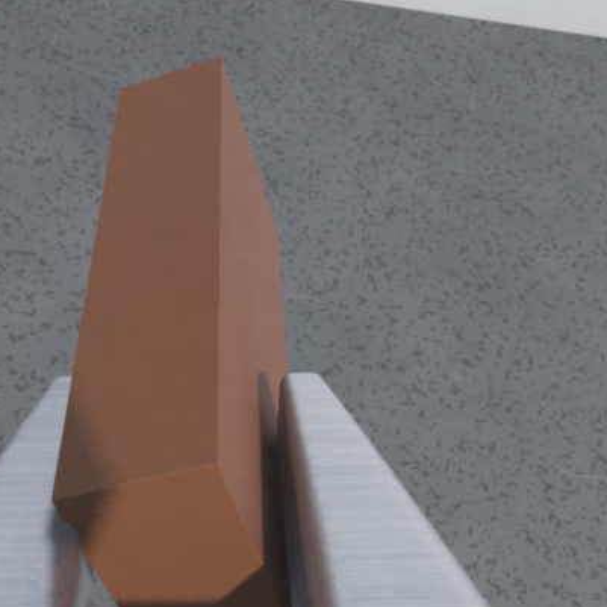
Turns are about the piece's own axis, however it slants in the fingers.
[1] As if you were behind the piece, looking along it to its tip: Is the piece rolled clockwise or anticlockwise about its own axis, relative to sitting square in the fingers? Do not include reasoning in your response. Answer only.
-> Anticlockwise
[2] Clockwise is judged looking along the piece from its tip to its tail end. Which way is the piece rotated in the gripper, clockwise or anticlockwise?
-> Clockwise
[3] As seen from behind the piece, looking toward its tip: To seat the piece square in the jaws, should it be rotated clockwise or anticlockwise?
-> Clockwise
